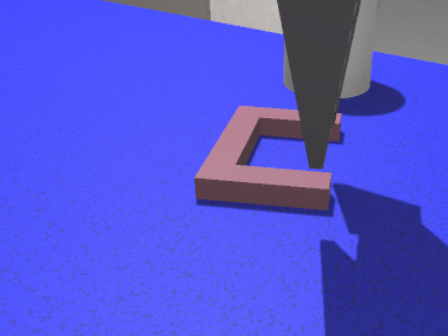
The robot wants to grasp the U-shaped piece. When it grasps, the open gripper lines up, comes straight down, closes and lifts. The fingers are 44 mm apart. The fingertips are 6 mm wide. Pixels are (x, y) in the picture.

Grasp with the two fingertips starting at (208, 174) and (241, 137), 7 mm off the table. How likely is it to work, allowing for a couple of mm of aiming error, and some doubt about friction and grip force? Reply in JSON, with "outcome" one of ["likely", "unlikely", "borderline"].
{"outcome": "unlikely"}
